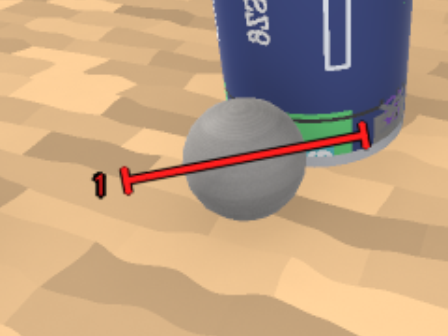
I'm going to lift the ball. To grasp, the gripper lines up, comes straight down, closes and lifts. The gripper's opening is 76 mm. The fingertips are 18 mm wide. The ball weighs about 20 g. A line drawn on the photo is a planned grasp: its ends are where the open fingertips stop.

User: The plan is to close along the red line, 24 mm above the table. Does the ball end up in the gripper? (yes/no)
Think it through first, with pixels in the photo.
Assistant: Open fingertips: (126, 180) and (364, 135)
Way in: clear.
The fingers overlap it by 16 mm from their tips.
Width at the pads: 38 mm
Once gripped, the pads press on it about 10° from head-on.
Weight: about 20 g
Center of mass: (245, 158), 5 mm horizontally from the middle of where it's gripped
The pads can hold that.
Answer: yes
